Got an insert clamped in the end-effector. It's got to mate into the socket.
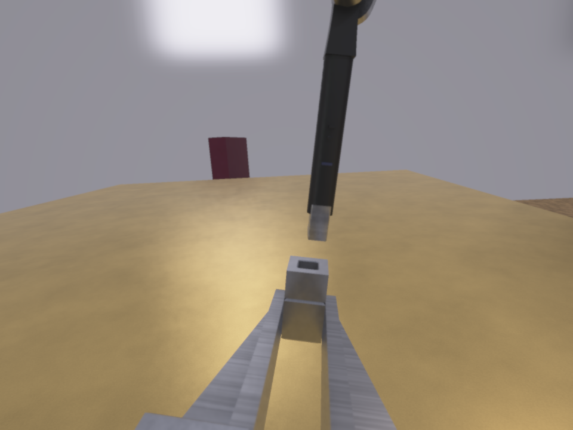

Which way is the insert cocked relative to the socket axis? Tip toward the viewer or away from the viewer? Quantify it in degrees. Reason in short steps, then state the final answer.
If it were straight, the insert would be seen about 73° from end-on
It's seen about 72° from end-on
Its rear end leans 73 - 72 = 1° toward the viewer, so its tip points away from the viewer
Answer: away, 1°
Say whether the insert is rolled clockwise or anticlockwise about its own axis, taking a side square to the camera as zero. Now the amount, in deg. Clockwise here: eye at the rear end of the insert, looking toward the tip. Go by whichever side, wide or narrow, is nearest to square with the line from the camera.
anticlockwise, 6°
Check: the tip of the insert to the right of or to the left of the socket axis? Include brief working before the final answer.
Tip at (316, 237), socket at (308, 264)
Gap along the axis ≈ 8.8 mm
Pushed straight in, it lands at (313, 263)
Its miss has a component of 5.5 px to the right
Scale that way ≈ 3.16 px/mm
Offset = 5.5 / 3.16 = 1.7 mm
Answer: right
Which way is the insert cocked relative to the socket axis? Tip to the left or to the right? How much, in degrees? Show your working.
Tip at (316, 237)
50 mm back along its center line: (338, 63)
If it were straight, that would be at (333, 64)
The difference has a component of 4.0 px to the right
At about 3.69 px/mm, that's 4.0 / 3.69 = 1.1 mm
Its rear end leans asin(1.1 / 50) = 1° that way, so its tip points to the left
Answer: left, 1°
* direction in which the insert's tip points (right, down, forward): [-0.09, 0.96, 0.26]
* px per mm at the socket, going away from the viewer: 1.2
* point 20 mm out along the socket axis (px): (314, 202)
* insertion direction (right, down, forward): [-0.07, 0.97, 0.24]
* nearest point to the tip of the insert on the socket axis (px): (310, 238)
